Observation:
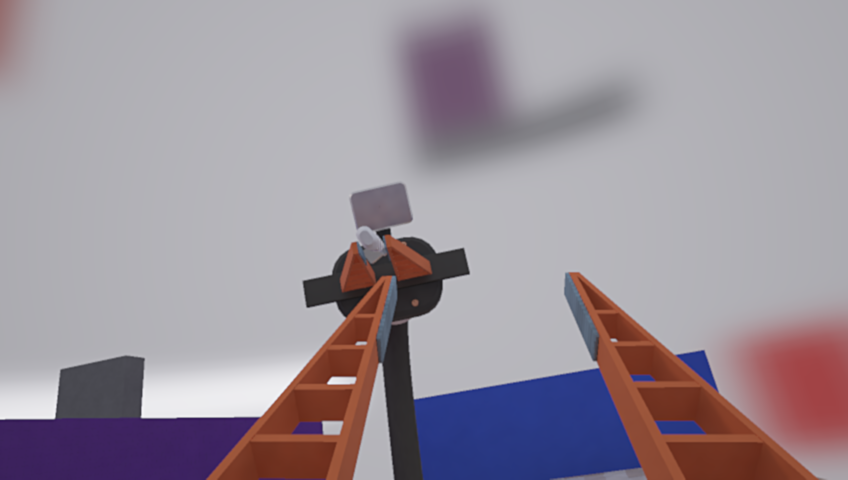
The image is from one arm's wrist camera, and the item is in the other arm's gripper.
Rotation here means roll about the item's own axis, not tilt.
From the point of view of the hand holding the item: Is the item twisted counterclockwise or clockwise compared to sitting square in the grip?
Clockwise
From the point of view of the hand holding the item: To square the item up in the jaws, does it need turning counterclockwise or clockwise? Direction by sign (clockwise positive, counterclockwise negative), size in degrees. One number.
-28
